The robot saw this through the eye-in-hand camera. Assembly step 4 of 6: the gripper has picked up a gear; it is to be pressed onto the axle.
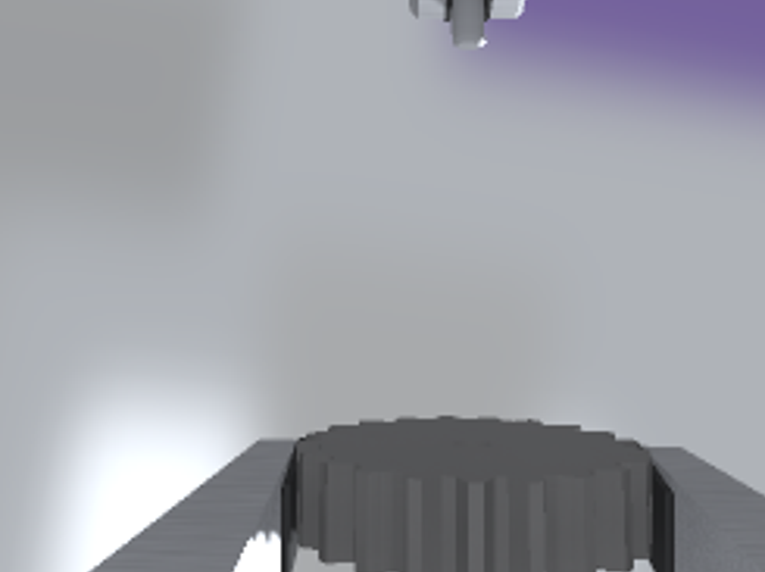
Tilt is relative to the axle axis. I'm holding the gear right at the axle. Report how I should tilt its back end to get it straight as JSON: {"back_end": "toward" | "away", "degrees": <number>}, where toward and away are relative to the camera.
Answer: {"back_end": "toward", "degrees": 11}

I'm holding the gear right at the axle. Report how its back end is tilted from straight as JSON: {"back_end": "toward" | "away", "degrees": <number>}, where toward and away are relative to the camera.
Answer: {"back_end": "away", "degrees": 11}
